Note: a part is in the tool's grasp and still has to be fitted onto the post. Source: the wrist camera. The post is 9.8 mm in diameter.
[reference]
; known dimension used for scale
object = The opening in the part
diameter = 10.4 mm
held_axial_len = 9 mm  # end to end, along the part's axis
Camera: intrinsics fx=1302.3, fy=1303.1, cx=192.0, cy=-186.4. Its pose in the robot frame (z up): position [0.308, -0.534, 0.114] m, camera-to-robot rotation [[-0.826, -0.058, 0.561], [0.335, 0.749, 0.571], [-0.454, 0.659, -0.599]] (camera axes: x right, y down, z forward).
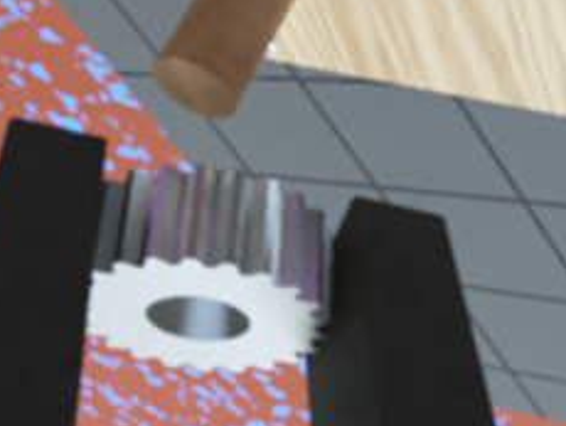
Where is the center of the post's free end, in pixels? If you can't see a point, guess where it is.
(193, 88)

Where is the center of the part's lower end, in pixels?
(207, 227)

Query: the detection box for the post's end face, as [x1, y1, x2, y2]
[152, 57, 235, 118]

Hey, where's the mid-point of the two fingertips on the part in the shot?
(208, 228)

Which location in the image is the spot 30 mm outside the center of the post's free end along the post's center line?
(43, 348)

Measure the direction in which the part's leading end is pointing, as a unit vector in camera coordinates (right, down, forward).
[0.11, -0.71, 0.69]

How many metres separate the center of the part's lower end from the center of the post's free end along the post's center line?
0.0108 m

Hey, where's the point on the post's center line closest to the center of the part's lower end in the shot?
(144, 174)

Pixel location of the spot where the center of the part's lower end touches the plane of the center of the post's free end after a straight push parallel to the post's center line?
(253, 140)

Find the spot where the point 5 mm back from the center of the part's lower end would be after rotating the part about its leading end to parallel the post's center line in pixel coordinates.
(184, 271)

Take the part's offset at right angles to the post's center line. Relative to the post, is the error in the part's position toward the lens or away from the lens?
Away from the lens

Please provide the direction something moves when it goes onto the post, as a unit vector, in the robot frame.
[0.00, 0.00, -1.00]

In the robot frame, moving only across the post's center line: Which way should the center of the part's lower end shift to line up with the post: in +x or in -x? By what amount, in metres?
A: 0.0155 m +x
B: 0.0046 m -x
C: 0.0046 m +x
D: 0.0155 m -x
C

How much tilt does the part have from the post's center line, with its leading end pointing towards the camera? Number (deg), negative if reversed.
-7

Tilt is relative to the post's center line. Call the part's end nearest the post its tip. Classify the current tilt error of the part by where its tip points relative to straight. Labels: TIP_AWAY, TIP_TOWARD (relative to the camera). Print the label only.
TIP_AWAY

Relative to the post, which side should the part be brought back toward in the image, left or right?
Left

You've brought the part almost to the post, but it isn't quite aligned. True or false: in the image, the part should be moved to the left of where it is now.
True

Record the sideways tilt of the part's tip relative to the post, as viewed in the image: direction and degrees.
Left, 20°

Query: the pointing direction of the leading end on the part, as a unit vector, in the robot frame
[0.34, -0.11, -0.93]

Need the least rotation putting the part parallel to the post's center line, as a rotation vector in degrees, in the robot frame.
[6, 20, 0]

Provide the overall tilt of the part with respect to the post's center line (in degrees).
21
